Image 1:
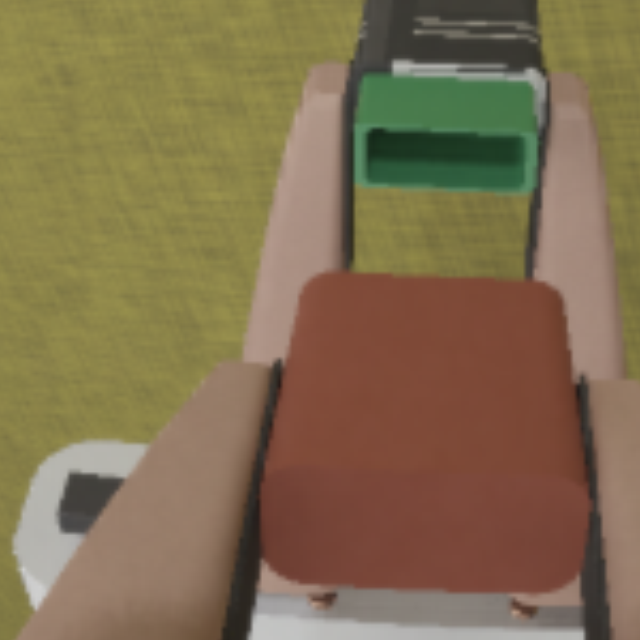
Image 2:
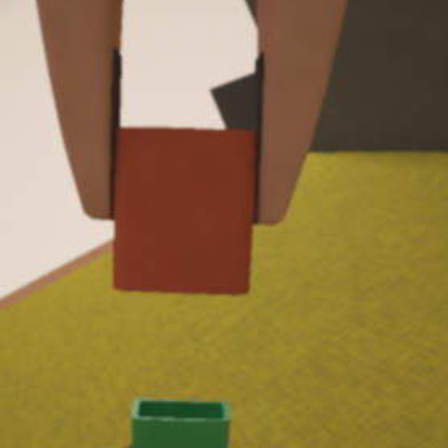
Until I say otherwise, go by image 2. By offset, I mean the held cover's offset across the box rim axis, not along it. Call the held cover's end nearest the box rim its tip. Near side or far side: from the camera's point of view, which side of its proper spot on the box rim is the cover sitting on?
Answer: Near side
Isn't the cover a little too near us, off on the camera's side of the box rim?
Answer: Yes
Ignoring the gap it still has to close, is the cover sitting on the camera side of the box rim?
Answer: Yes
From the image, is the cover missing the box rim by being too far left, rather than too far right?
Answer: Yes
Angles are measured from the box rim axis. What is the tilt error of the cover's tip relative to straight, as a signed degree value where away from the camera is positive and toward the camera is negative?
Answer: -5.7°
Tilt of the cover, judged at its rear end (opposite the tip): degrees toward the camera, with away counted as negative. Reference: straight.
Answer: -5.7°
